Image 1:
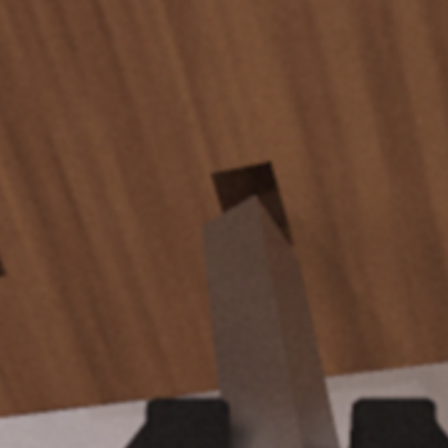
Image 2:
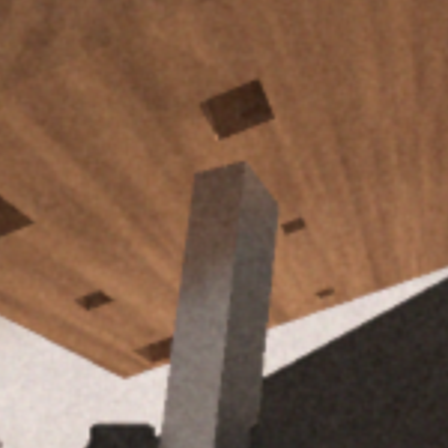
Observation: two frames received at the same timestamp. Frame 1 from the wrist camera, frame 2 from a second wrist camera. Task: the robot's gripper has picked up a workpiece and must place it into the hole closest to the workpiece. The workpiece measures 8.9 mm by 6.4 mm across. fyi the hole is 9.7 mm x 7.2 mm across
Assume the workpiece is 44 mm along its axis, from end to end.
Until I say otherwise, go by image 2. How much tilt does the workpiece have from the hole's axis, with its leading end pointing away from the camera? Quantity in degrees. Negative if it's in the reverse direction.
12
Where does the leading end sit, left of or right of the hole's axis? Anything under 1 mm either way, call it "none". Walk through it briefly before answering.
Leading end at (237, 189), hole at (237, 111)
Gap along the axis ≈ 9.2 mm
Pushed straight in, it lands at (216, 116)
Its miss has a component of 21.9 px left
Scale that way ≈ 8.8 px/mm
Offset = 21.9 / 8.8 = 2.5 mm
Answer: Left
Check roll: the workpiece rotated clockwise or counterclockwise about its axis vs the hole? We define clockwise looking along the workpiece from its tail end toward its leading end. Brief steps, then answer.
Across its leading end, its midline runs from (213, 195) to (263, 183)
Matched to the hole, that would run from (211, 191) to (265, 187)
So it's rolled about 13° counterclockwise
Answer: Counterclockwise
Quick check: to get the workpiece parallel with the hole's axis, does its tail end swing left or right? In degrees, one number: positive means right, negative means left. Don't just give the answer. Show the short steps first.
Leading end at (237, 189)
20 mm back along its center line: (219, 350)
If it were straight, that would be at (285, 354)
The difference has a component of 60.8 px left
At about 9.22 px/mm, that's 60.8 / 9.22 = 6.6 mm
Its tail end leans asin(6.6 / 20) = 19° that way, so its leading end points right
Answer: 19
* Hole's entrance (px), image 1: (252, 209)
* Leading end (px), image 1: (250, 243)
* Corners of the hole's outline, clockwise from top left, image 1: (209, 173), (271, 160), (295, 246), (235, 256)
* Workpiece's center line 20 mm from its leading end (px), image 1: (270, 358)
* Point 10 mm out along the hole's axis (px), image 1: (224, 244)
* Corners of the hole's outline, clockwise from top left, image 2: (197, 103), (258, 77), (275, 118), (218, 141)
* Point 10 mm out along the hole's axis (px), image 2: (261, 190)
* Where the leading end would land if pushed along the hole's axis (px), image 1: (275, 211)
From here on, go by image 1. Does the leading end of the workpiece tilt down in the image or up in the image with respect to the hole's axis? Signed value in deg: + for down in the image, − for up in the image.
-8
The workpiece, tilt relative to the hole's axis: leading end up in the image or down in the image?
Up
